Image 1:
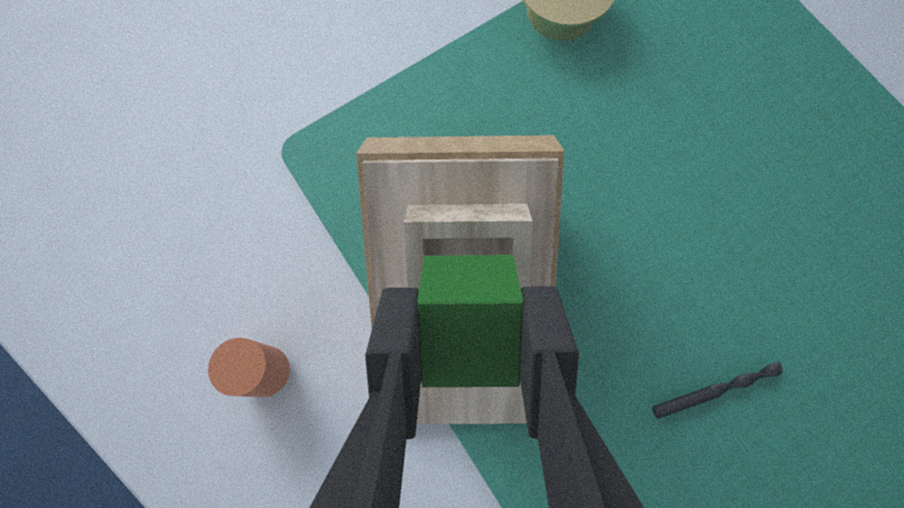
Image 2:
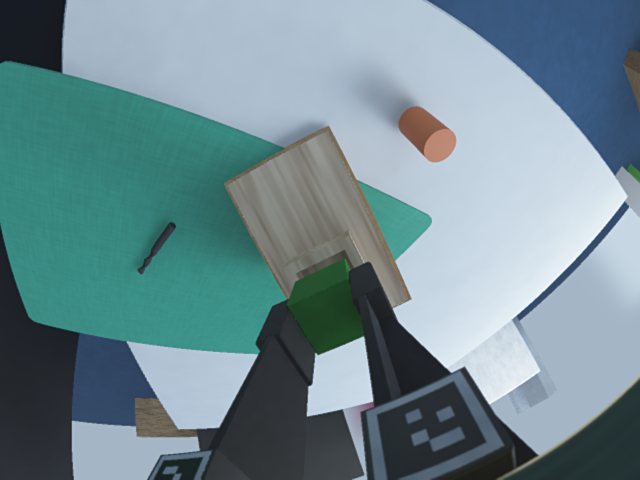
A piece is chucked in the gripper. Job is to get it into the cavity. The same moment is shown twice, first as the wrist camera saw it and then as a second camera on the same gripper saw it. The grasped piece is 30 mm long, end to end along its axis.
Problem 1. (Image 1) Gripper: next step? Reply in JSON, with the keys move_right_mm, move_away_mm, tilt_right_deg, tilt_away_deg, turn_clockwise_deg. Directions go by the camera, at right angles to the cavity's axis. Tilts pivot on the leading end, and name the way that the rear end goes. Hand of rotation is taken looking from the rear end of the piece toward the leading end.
{"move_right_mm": 0.0, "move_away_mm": 0.0, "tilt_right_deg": 0, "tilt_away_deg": 0, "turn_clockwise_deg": 0}
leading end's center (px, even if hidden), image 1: (468, 294)
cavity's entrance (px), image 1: (468, 278)
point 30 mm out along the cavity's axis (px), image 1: (469, 326)
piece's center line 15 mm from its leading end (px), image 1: (469, 318)
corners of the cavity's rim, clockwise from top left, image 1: (422, 238), (513, 237), (511, 316), (425, 317)
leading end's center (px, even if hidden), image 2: (332, 292)
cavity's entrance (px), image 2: (332, 285)
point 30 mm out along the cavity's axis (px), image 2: (331, 309)
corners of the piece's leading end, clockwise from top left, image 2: (296, 281), (344, 258), (366, 303), (320, 323)
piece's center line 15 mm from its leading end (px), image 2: (331, 305)
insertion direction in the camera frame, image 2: [0.02, -0.21, 0.98]
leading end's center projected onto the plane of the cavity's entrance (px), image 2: (332, 285)
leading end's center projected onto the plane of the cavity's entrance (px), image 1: (468, 278)
